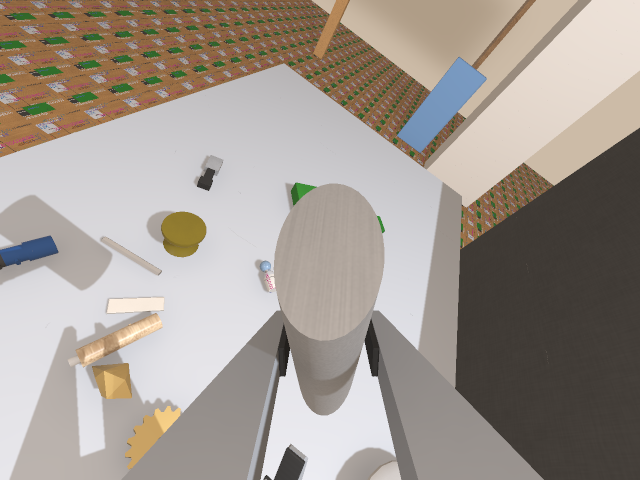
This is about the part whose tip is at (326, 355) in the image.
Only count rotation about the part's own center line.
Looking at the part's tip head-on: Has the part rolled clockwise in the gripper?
No
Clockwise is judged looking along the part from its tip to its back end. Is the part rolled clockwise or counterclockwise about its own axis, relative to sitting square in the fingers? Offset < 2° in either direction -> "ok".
Counterclockwise
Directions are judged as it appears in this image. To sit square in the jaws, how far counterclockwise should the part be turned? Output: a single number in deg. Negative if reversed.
5.4
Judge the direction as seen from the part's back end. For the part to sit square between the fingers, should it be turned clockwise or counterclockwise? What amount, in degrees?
5.4° counterclockwise
